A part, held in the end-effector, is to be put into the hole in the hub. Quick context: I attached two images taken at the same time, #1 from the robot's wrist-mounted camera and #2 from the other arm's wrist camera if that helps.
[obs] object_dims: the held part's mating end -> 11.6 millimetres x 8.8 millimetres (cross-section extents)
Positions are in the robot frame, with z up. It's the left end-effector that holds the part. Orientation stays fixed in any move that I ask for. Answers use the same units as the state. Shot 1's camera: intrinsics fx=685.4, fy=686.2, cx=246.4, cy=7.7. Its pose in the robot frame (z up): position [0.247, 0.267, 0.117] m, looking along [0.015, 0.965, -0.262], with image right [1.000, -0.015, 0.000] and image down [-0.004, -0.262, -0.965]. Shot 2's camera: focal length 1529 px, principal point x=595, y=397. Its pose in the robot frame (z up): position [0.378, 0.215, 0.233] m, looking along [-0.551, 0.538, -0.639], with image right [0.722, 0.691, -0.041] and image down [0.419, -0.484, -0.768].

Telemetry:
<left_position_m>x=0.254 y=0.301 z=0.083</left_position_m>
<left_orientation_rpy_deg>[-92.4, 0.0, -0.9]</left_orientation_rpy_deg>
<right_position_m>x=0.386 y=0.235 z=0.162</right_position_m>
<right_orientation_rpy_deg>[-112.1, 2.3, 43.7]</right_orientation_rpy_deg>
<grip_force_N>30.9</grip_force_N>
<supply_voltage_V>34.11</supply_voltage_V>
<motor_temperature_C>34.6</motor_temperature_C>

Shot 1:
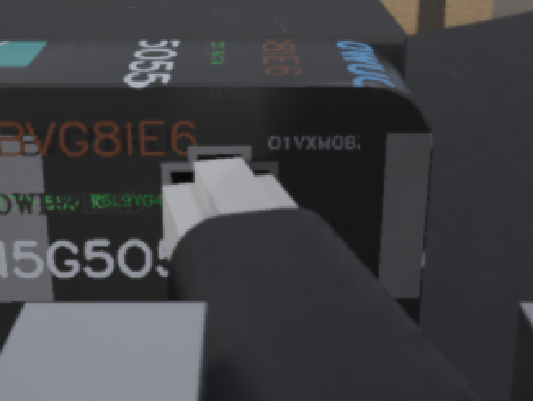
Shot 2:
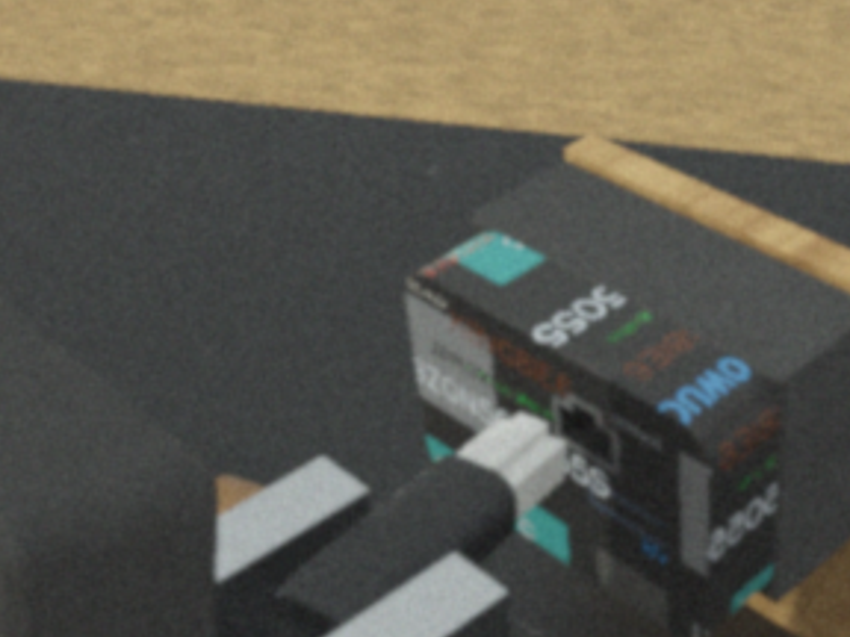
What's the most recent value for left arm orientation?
[-92.4, 0.0, -0.9]
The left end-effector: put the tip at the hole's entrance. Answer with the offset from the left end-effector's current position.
x=0.000 y=0.011 z=-0.005
